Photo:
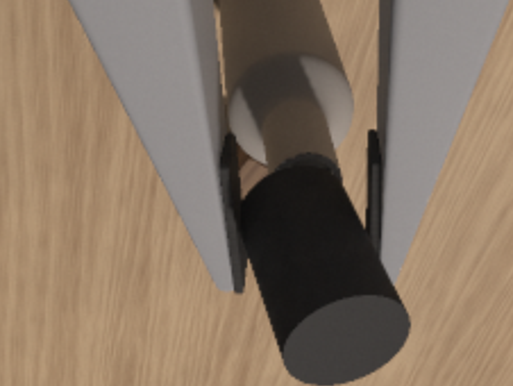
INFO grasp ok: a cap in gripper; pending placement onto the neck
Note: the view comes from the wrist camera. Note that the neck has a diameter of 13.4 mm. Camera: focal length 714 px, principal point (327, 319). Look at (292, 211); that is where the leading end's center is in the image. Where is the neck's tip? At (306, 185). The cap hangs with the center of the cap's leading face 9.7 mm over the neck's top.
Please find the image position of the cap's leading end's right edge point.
(346, 195)

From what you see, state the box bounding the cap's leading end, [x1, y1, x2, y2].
[237, 164, 346, 254]

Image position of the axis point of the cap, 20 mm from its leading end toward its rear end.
(326, 293)

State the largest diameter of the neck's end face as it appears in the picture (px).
73

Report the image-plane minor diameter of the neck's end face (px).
62

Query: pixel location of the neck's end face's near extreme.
(300, 154)

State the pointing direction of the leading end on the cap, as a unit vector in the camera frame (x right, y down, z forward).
[-0.29, -0.72, 0.63]

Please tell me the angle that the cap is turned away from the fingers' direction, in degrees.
99

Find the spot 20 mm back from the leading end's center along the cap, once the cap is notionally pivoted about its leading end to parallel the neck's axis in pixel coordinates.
(306, 288)

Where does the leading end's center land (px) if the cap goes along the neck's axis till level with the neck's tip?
(287, 180)

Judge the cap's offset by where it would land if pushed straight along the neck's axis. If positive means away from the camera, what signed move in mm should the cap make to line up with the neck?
+2 mm

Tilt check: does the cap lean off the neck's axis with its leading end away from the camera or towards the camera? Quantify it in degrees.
6° towards

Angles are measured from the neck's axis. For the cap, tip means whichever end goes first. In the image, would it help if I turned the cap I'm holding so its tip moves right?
Yes

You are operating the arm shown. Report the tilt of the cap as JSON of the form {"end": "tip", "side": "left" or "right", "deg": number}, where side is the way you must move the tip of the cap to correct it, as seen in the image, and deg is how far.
{"end": "tip", "side": "right", "deg": 8}

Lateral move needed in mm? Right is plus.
3 mm

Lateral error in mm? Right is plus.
-3 mm

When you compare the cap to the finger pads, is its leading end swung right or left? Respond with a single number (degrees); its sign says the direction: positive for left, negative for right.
+16
